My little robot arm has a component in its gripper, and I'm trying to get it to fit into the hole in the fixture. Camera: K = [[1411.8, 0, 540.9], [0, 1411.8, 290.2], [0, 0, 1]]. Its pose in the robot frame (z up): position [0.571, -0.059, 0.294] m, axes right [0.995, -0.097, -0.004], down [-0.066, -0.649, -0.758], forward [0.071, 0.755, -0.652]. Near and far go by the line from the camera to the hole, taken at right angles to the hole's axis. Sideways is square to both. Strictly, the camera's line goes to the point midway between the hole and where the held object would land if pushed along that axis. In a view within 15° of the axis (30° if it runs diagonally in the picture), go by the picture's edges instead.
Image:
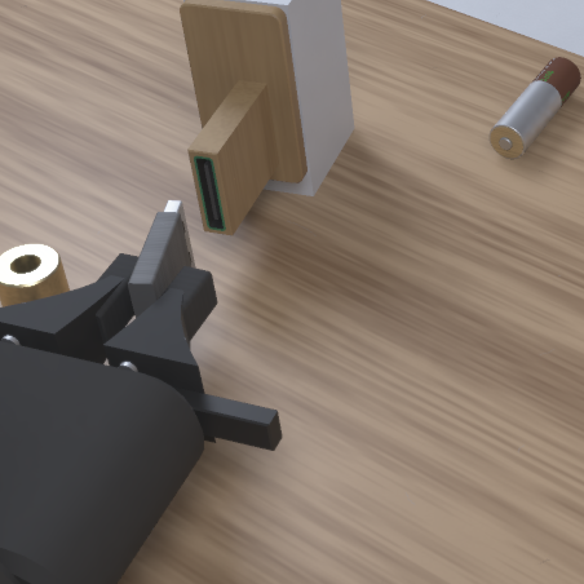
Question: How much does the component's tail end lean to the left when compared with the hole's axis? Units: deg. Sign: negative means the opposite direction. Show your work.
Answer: Tip at [182, 235]
20 mm back along its center line: [166, 278]
If it were straight, that would be at [153, 277]
The difference has a component of 11.0 px to the right
At about 3.57 px/mm, that's 11.0 / 3.57 = 3.1 mm
Its tail end leans asin(3.1 / 20) = 9° that way, so its tip points to the left
Answer: -9
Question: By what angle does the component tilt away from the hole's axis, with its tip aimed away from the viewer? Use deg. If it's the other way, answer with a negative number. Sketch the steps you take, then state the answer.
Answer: If it were straight, the component would be seen about 47° from end-on
It's seen about 41° from end-on
Its tail end leans 47 - 41 = 6° toward the viewer, so its tip points away from the viewer
Answer: 6
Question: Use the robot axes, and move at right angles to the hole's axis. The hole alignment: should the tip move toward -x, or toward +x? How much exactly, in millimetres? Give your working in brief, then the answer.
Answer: Move to the right ≈ -0.2 mm, along [0.78, -0.27, -0.57]
Move away from the viewer ≈ -1.0 mm, along [-0.54, 0.19, -0.82]
x: -0.2 × 0.78 + -1.0 × -0.54 = 0.4 mm
Answer: +x, 0.4 mm
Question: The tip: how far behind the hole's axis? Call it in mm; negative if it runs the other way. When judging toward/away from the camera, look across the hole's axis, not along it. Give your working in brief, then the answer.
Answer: Tip at [182, 235], hole at [210, 194]
Gap along the axis ≈ 19.8 mm
Pushed straight in, it lands at [209, 196]
Its miss has a component of 2.2 px away from the viewer
Scale that way ≈ 2.29 px/mm
Offset = 2.2 / 2.29 = 1.0 mm
Answer: 1.0
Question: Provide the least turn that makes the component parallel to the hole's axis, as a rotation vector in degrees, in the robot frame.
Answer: [1, 0, -11]
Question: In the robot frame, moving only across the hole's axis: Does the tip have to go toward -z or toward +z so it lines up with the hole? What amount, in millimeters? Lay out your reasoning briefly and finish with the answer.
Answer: Move to the right ≈ -0.2 mm, along [0.78, -0.27, -0.57]
Move away from the viewer ≈ -1.0 mm, along [-0.54, 0.19, -0.82]
z: -0.2 × -0.57 + -1.0 × -0.82 = 0.9 mm
Answer: +z, 0.9 mm
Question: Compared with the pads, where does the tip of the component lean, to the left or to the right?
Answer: left
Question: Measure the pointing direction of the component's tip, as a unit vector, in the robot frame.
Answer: [0.13, 0.99, -0.01]
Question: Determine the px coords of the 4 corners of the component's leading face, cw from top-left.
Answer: [167, 200], [182, 200], [196, 269], [182, 269]
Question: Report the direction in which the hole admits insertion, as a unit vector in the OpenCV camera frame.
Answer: [0.23, -0.64, 0.74]
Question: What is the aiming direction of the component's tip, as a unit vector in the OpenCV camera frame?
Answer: [0.04, -0.64, 0.76]
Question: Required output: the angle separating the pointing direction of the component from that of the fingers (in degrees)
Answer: 15°
